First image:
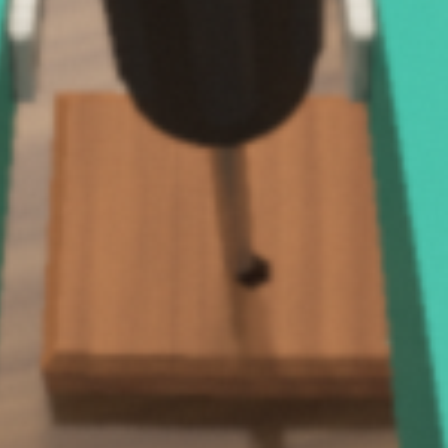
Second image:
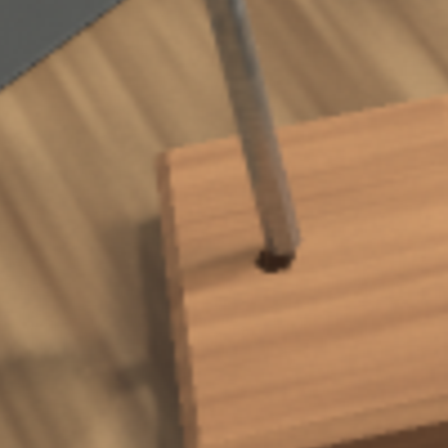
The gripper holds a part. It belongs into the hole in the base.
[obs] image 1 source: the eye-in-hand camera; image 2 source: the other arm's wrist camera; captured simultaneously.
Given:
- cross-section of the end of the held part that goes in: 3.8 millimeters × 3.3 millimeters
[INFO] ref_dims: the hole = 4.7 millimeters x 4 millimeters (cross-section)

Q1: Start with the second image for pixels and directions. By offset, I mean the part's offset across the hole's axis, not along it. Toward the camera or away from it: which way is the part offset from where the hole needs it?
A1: Away
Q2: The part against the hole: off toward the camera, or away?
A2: away
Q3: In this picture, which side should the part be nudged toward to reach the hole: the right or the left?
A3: It should be nudged toward the left.
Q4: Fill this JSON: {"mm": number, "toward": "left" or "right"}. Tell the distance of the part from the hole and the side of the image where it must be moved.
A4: {"mm": 1.3, "toward": "left"}
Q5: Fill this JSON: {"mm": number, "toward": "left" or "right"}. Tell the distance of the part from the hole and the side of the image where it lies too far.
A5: {"mm": 1.3, "toward": "right"}
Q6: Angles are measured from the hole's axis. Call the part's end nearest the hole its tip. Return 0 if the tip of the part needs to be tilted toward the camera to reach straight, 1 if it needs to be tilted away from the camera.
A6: 1
